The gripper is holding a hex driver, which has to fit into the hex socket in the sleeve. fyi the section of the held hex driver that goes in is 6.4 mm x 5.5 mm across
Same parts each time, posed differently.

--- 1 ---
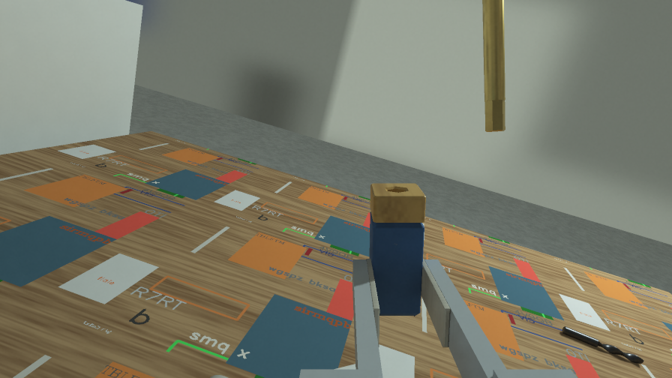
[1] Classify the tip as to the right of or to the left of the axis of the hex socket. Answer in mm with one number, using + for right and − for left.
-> 30.7
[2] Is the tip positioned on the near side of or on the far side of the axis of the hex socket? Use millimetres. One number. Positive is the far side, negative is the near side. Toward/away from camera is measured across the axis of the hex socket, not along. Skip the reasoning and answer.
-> 10.5
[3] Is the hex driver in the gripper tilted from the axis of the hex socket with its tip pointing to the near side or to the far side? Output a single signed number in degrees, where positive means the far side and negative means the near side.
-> -6.3
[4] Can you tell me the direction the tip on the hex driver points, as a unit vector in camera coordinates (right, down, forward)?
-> [0.06, 0.99, 0.12]

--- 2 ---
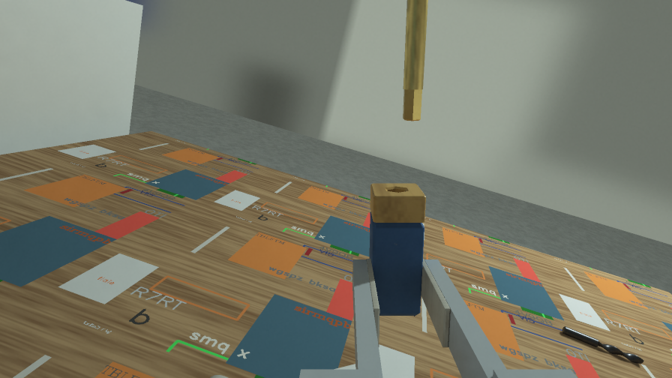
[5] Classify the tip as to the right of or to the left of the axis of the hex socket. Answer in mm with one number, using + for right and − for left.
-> 4.0
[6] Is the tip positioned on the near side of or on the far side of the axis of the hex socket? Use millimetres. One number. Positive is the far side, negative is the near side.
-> 5.8
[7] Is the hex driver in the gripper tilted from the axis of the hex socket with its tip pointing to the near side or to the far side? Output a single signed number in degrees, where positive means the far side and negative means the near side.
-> 3.2
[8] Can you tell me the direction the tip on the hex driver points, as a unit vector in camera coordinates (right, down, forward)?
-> [0.00, 0.95, 0.30]
